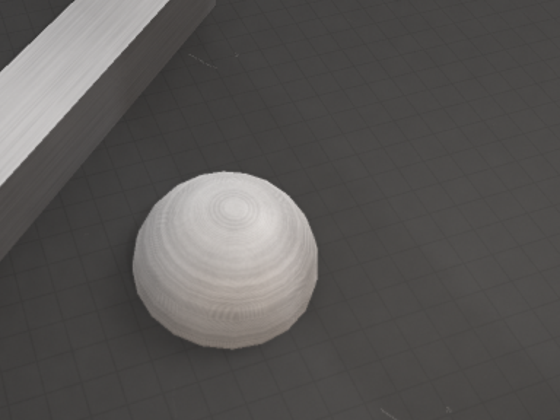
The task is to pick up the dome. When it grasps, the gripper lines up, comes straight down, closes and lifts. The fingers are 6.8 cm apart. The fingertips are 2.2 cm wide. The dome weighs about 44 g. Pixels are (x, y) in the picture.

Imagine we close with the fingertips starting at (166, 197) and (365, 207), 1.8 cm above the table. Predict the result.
A finger hits the dome on the way in.
